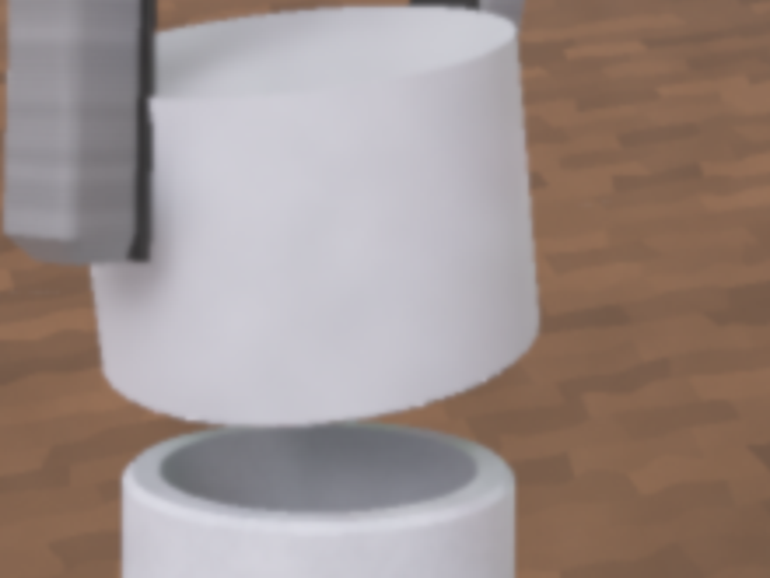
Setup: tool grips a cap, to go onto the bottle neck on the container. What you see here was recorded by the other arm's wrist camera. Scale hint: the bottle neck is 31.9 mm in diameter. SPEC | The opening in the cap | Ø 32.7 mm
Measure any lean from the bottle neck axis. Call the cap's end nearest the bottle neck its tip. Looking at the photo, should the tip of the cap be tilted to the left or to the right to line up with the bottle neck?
To the left.
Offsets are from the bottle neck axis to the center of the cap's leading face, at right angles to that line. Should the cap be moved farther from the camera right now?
No
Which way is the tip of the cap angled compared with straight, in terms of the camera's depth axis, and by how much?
Away from the camera, 10°
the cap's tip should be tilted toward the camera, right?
yes
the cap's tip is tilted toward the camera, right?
no
